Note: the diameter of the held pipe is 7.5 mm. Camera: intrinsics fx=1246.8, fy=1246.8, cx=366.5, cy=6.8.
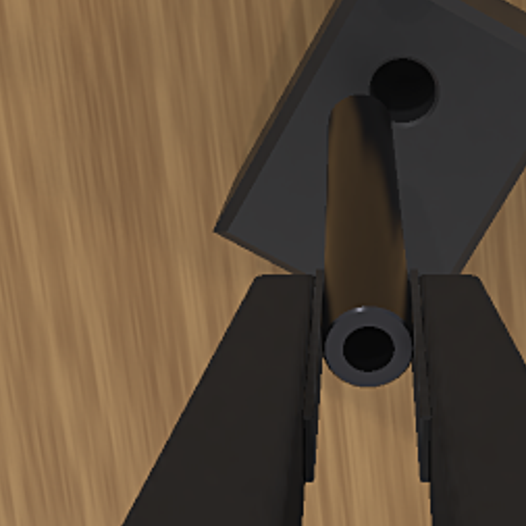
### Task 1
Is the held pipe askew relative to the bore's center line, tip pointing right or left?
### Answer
Left
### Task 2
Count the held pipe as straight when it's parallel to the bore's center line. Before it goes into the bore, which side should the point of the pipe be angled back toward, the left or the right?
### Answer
It should be angled back toward the right.
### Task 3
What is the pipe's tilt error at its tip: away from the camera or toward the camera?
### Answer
The tip is off by 5° toward the camera.
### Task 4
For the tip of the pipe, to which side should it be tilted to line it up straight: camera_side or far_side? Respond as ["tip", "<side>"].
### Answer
["tip", "far_side"]
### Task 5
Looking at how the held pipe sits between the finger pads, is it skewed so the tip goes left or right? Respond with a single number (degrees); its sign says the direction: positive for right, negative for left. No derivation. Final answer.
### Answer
-1
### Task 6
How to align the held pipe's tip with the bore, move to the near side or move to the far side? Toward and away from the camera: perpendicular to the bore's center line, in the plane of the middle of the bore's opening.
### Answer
Near side
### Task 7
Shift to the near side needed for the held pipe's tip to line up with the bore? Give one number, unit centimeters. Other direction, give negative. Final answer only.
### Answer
0.18
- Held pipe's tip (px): (359, 124)
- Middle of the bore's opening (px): (402, 91)
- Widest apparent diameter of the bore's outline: 67 px
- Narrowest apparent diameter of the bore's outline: 64 px
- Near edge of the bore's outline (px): (405, 59)
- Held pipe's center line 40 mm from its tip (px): (366, 300)
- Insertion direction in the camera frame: [0.04, -0.20, 0.98]
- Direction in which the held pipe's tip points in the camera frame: [-0.02, -0.29, 0.96]
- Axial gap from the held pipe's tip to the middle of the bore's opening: 0.94 cm
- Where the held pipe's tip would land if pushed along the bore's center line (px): (363, 102)
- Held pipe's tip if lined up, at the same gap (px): (401, 113)
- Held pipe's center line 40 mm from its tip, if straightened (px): (340, 259)
